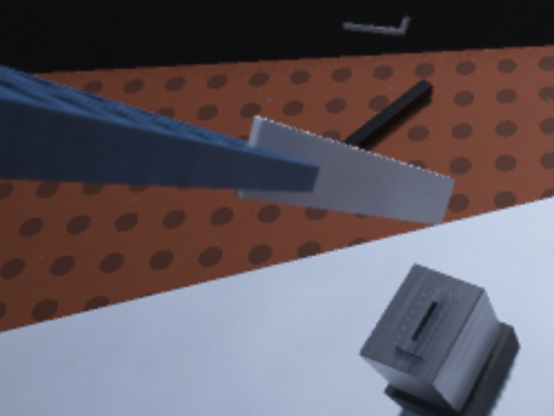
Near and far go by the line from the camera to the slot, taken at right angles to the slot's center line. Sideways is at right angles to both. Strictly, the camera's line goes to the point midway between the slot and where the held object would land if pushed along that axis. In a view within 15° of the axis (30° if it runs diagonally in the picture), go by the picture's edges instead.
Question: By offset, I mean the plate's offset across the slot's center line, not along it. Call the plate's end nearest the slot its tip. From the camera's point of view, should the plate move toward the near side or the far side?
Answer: Toward the near side.
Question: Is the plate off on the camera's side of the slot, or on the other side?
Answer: the other side
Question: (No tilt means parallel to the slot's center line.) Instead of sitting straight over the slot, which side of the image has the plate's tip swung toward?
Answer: Right
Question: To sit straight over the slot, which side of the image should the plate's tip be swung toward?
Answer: Left
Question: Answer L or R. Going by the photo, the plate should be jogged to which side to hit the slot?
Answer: L
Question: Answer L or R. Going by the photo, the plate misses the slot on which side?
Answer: R
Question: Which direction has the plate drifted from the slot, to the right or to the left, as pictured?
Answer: It has drifted to the right.
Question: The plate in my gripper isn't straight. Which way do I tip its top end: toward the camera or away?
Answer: Away from the camera.
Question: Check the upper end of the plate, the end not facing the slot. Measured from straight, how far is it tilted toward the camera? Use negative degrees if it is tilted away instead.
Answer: 21.3°
